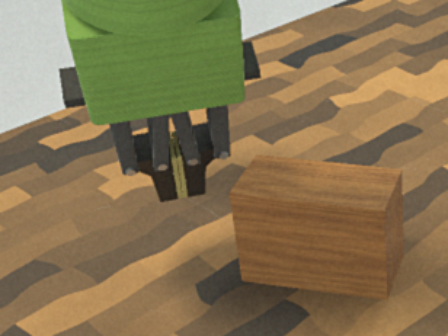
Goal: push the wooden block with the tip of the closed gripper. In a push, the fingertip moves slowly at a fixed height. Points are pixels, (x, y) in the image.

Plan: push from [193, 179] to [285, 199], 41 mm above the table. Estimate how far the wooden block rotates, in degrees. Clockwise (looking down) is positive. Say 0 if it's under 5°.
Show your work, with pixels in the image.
In the image, it goes mostly right.
The center of mass is at [320, 226]. Projected to the push's height, it's at [319, 207].
The push's line passes through the center of mass.
Pushing right, through the center of mass, slides it with almost no turn.
Answer: 0
